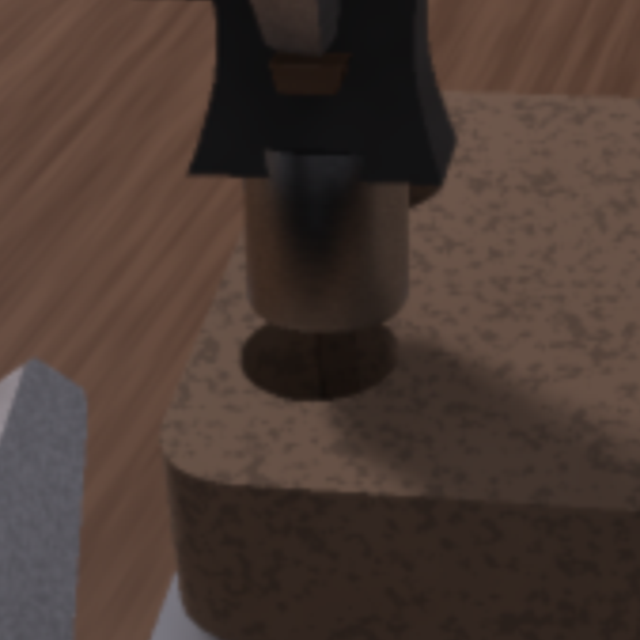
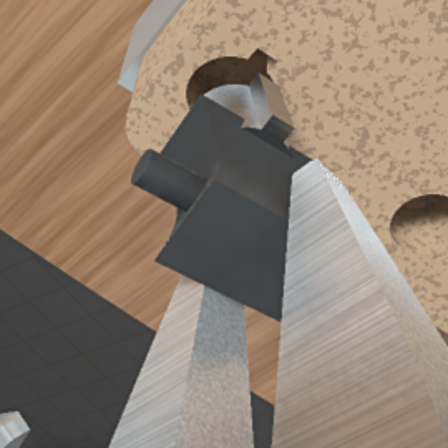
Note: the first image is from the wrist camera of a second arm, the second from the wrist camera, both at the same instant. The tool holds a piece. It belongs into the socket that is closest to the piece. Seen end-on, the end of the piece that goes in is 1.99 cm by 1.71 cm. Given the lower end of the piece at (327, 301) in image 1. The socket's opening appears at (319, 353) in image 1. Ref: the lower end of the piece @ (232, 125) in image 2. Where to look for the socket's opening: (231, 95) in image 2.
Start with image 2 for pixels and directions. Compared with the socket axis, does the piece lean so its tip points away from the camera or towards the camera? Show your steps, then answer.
Tip at (232, 125)
30 mm back along its center line: (250, 208)
If it were straight, that would be at (226, 233)
The difference has a component of 23.7 px towards the camera
At about 4.91 px/mm, that's 23.7 / 4.91 = 4.8 mm
Its tail end leans asin(4.8 / 30) = 9° that way, so its tip points away from the camera
Final answer: away
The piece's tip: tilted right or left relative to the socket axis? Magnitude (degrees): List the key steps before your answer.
Tip at (232, 125)
30 mm back along its center line: (250, 208)
If it were straight, that would be at (226, 233)
The difference has a component of 22.4 px right
At about 6.5 px/mm, that's 22.4 / 6.5 = 3.4 mm
Its tail end leans asin(3.4 / 30) = 7° that way, so its tip points left
Final answer: left, 7 degrees
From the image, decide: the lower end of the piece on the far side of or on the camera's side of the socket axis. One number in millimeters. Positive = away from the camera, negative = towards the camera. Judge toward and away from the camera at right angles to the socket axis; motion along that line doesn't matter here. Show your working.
Image 2: tip at (232, 125), socket at (231, 95)
Image 1: tip at (327, 301), socket at (319, 353)
Let g be the gap along the axis, d the offset away from image 2's camera, and s the offset to the right in image 2
s ≈ 0.7 mm
In image 2 it looks 5.5 mm out along the axis: 0.53 g + 0.85 d = 5.5
In image 1 it looks 5.4 mm out along the axis: 0.82 g - 0.54 d + 0.2 s = 5.4
Solving: g = 7.6 mm, d = 1.8 mm
Final answer: 1.8
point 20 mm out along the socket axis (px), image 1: (308, 194)
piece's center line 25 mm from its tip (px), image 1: (324, 73)
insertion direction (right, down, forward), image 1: [0.03, 0.86, 0.51]
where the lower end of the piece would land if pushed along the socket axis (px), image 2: (234, 103)
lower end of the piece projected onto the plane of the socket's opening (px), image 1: (332, 359)
